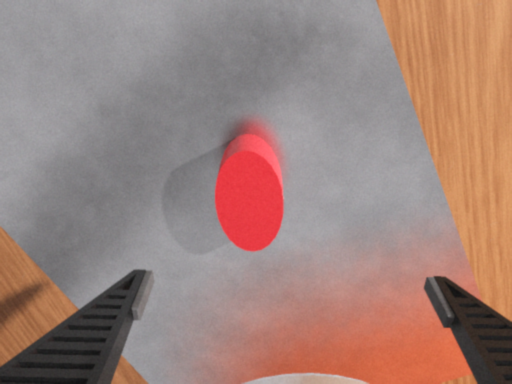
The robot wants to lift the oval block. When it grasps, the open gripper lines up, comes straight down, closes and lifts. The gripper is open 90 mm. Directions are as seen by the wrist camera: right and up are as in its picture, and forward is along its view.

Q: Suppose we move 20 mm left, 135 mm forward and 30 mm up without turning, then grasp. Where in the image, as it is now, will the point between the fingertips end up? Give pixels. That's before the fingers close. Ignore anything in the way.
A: (242, 190)

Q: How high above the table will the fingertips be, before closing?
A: 17 mm

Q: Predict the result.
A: It's held firmly, and lifts cleanly.
